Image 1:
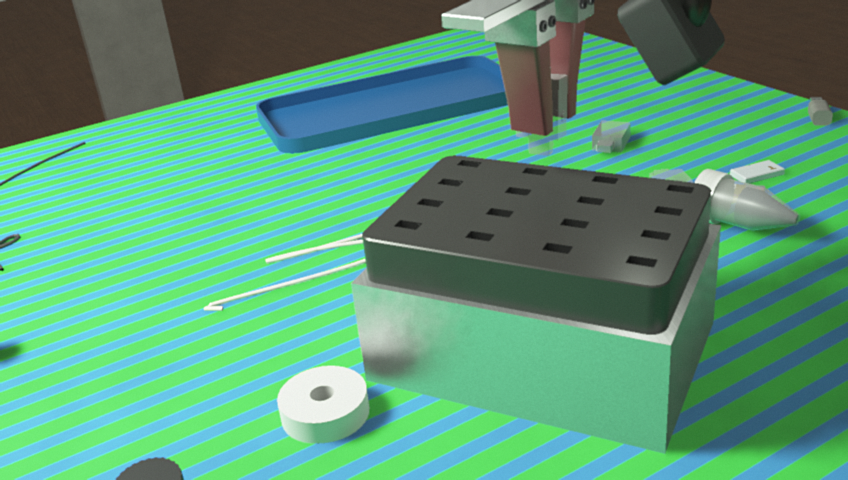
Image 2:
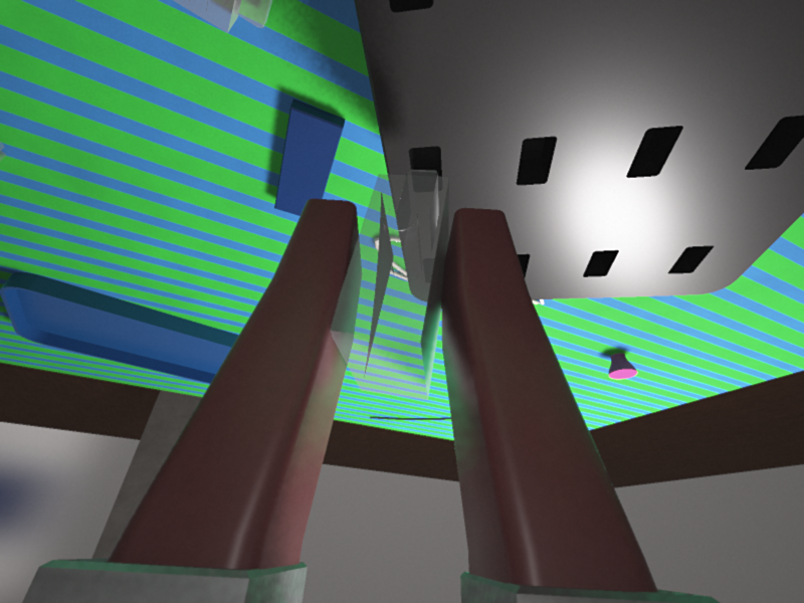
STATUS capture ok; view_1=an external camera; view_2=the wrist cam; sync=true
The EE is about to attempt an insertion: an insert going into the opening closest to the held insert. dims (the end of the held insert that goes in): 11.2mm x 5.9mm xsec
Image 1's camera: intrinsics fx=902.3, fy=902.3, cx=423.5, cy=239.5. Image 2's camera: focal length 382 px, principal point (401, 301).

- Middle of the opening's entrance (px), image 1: (534, 171)
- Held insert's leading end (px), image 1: (540, 153)
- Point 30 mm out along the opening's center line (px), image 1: (533, 116)
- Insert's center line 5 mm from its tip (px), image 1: (540, 143)
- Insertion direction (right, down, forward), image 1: [0.09, 0.87, 0.48]
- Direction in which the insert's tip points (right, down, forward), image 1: [0.04, 0.93, 0.37]
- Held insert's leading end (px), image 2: (424, 189)
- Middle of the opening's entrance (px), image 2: (426, 170)
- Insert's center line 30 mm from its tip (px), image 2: (397, 315)
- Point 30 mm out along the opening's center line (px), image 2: (424, 276)
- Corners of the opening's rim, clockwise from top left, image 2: (408, 148), (440, 145), (442, 190), (413, 192)
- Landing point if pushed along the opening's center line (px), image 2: (425, 157)
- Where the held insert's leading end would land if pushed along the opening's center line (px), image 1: (541, 172)
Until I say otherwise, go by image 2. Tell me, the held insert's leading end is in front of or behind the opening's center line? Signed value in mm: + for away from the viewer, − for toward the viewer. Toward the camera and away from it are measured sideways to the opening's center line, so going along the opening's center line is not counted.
-3.5
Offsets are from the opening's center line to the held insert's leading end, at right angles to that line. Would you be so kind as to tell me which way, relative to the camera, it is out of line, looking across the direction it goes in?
Toward the camera
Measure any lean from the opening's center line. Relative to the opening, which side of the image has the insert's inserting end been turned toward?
Right
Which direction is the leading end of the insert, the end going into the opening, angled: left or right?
right
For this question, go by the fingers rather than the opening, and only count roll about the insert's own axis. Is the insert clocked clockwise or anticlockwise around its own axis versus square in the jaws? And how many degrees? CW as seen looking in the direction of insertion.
Anticlockwise, 8°
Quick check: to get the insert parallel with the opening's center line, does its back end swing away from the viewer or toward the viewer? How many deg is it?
Toward, 1°
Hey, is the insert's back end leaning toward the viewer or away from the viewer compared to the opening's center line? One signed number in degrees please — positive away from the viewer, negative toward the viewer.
+1
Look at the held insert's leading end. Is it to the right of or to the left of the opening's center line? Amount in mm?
Left, 0.3 mm
